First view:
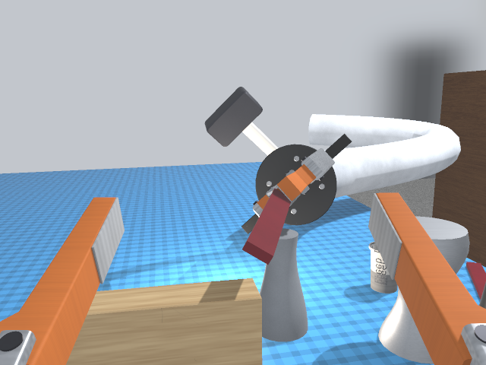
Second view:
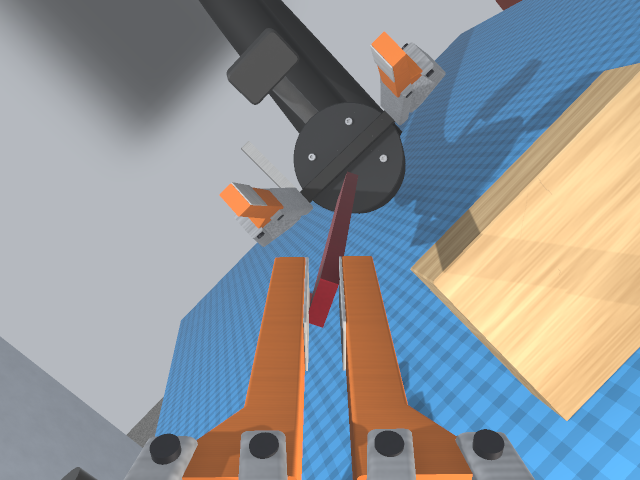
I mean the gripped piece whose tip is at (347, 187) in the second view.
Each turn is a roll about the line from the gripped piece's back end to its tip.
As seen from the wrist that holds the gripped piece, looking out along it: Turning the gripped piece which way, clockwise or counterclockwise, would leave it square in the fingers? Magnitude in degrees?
18° counterclockwise
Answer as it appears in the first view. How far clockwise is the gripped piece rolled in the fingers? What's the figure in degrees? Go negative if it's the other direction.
-18
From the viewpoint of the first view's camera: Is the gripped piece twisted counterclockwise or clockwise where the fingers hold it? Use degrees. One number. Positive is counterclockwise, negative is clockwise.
+18
